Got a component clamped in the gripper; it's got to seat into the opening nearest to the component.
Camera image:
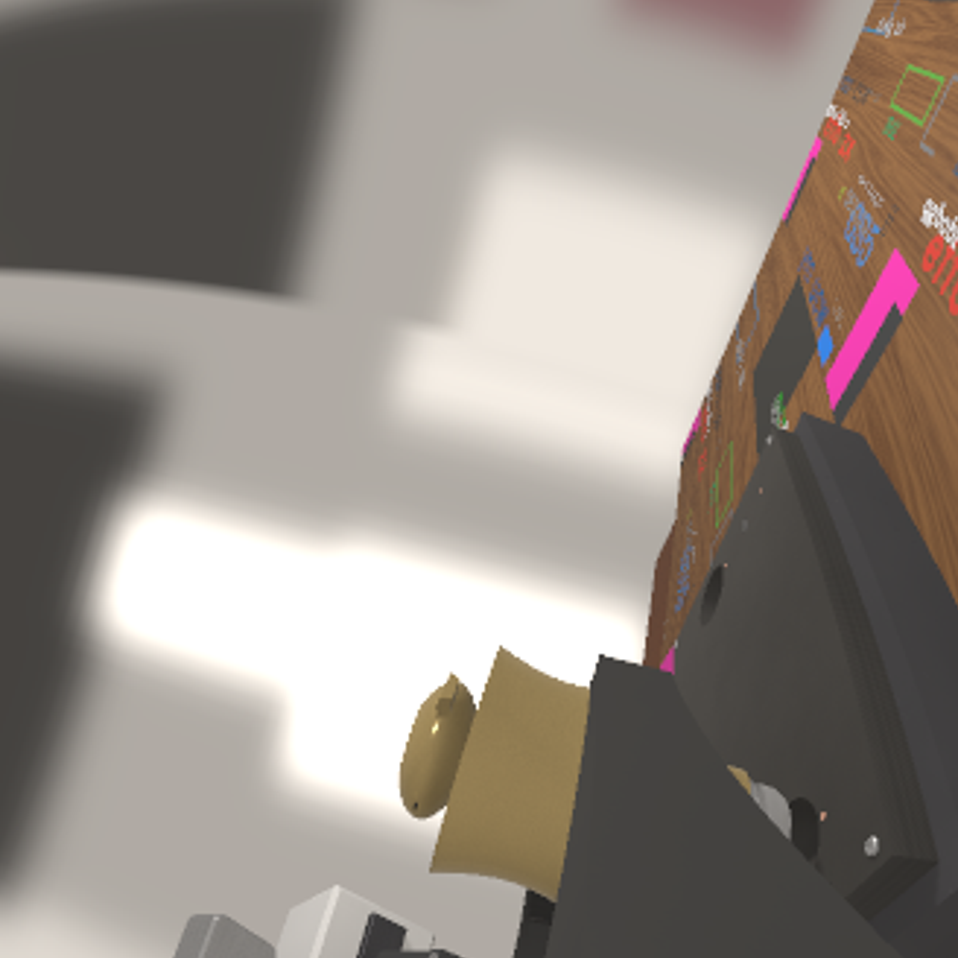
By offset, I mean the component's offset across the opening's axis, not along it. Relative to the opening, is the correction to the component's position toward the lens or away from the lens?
Away from the lens
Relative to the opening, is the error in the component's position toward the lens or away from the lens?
Toward the lens
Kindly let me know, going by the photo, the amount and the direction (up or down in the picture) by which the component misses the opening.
Up, 1.3 mm
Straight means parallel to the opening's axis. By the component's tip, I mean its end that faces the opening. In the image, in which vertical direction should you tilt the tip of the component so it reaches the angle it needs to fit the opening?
Up
